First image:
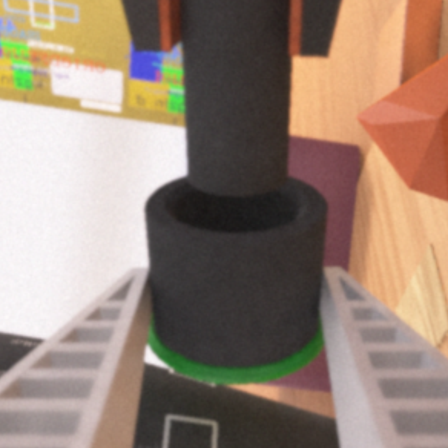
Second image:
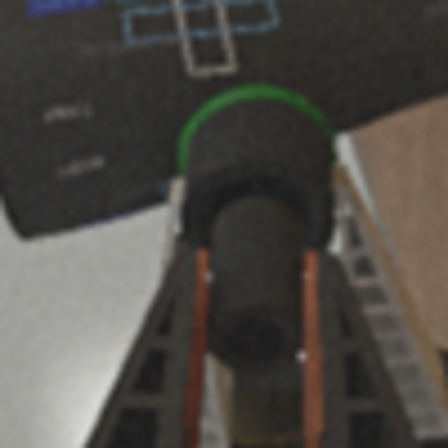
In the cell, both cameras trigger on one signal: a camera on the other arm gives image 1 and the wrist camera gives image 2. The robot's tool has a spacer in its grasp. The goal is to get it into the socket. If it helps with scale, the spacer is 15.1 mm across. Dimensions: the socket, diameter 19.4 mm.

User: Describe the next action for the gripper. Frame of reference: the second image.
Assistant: It's lined up and straight, so guide it straight in.
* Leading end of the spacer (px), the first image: [237, 176]
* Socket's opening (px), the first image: [235, 201]
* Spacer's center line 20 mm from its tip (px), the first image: [237, 33]
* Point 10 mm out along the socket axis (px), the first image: [235, 136]
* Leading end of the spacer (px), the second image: [257, 233]
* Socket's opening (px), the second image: [257, 226]
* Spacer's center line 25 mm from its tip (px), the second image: [255, 328]
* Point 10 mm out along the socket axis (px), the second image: [256, 261]
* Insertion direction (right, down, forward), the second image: [0.01, -0.43, 0.90]
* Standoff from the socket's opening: 4 mm
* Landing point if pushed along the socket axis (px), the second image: [258, 221]
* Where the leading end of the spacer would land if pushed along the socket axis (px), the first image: [237, 198]

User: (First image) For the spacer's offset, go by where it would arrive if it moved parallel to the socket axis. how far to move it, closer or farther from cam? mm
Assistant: closer, 1 mm

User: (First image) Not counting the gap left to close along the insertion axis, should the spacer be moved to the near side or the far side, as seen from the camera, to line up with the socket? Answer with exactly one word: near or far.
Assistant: near
